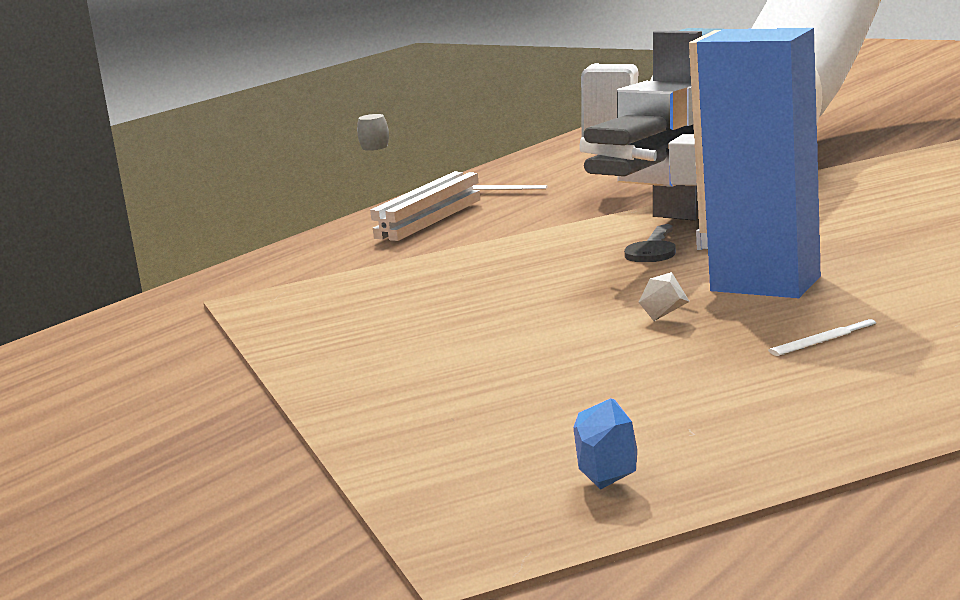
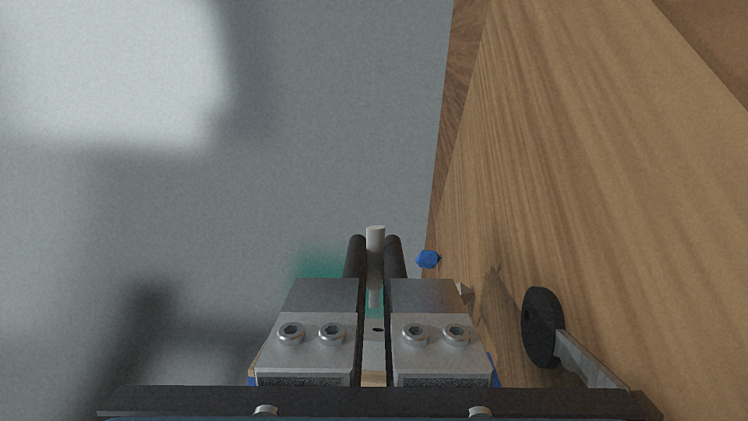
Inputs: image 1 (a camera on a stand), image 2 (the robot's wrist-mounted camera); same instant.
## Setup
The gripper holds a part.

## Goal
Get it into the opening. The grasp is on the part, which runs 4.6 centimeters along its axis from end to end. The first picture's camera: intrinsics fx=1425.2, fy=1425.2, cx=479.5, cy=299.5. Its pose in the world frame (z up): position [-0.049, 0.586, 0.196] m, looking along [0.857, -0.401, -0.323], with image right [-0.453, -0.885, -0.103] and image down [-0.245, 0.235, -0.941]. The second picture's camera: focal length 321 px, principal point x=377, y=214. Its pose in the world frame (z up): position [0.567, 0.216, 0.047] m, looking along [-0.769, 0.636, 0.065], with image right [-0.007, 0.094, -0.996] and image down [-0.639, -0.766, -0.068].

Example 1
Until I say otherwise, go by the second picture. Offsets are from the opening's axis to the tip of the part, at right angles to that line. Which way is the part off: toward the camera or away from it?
Away from the camera, 6 mm.
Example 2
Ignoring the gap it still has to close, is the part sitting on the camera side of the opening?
No
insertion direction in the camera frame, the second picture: [-0.04, 0.95, 0.31]
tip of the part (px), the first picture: x=655, y=156
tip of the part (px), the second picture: x=373, y=307
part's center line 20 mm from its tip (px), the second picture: x=374, y=276
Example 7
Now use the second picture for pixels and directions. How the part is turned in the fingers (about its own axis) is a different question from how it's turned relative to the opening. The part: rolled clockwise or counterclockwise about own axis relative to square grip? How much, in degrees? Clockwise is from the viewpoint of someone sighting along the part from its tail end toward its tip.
Hard to tell from this view: probably between 15 degrees clockwise and 20 degrees counterclockwise. I'd look again from closer, or from another side.
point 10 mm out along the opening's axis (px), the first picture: x=654, y=158
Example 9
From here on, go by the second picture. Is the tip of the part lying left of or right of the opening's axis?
left
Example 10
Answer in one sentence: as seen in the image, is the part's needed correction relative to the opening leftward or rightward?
Its needed correction is rightward.
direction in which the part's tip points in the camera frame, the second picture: [-0.02, 0.77, 0.64]
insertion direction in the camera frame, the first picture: [0.86, 0.08, -0.51]
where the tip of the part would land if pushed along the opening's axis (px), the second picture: x=373, y=320
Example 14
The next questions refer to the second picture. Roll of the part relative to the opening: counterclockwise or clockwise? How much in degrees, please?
Can't tell exactly from this view: somewhere between 0 degrees and 34 degrees counterclockwise. I'd look again from closer, or from another side.
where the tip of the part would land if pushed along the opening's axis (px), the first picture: x=670, y=156
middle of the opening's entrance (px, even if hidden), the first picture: x=676, y=159
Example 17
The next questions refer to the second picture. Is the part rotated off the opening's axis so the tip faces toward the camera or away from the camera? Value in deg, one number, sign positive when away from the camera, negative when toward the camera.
22
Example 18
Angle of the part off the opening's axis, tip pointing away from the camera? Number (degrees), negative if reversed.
22
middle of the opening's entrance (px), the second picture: x=378, y=329
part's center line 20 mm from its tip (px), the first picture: x=621, y=150
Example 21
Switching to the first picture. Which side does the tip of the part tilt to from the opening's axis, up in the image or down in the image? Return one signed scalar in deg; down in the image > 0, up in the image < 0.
5
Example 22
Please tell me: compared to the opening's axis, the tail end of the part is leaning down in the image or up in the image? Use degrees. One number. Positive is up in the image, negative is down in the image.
5
